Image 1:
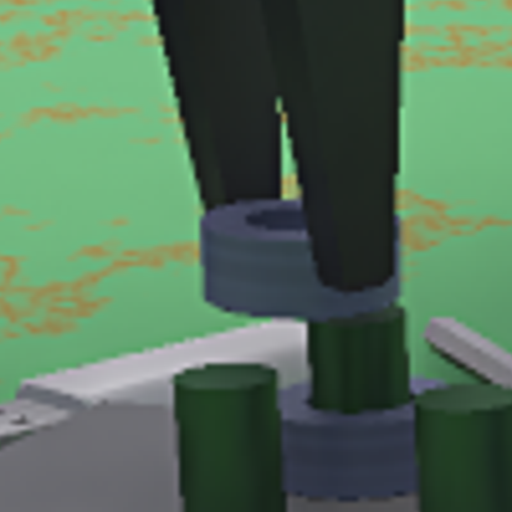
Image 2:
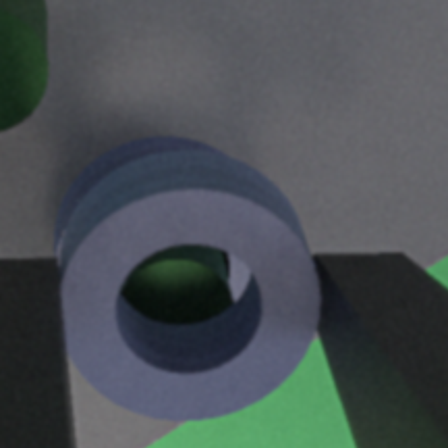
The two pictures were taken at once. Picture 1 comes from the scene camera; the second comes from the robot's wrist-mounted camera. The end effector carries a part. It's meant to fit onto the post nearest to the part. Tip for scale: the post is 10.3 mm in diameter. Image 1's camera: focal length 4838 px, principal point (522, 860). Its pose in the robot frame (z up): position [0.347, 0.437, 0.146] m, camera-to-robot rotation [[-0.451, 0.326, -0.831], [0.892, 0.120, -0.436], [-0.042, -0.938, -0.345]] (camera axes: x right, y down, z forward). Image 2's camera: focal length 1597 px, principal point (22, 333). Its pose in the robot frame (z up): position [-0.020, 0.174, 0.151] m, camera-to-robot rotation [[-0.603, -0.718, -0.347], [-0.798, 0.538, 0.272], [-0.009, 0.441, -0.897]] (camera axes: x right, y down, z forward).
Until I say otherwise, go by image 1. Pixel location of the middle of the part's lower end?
(301, 297)
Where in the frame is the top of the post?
(355, 312)
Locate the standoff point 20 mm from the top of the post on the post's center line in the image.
(345, 118)
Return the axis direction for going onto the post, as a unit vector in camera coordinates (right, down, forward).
[0.04, 0.94, 0.35]
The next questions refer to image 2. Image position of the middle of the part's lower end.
(182, 264)
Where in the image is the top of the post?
(174, 315)
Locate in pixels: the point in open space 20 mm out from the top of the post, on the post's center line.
(195, 433)
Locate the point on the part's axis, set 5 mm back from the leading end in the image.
(186, 292)
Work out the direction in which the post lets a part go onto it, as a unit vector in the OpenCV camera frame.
[0.01, -0.44, 0.90]
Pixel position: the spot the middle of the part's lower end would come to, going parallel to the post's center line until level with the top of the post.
(179, 252)
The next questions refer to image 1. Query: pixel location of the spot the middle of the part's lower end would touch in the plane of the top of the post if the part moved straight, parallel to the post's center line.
(302, 320)
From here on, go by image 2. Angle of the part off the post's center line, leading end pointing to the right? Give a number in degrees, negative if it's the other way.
1
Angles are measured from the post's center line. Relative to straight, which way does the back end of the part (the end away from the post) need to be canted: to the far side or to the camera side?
Camera side
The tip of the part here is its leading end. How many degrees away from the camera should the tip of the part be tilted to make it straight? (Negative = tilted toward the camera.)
2°
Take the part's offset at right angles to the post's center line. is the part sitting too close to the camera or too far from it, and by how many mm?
too close to the camera, 5.7 mm
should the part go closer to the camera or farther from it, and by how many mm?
farther from the camera, 5.7 mm
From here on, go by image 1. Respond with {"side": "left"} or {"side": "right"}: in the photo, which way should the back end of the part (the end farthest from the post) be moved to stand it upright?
{"side": "left"}
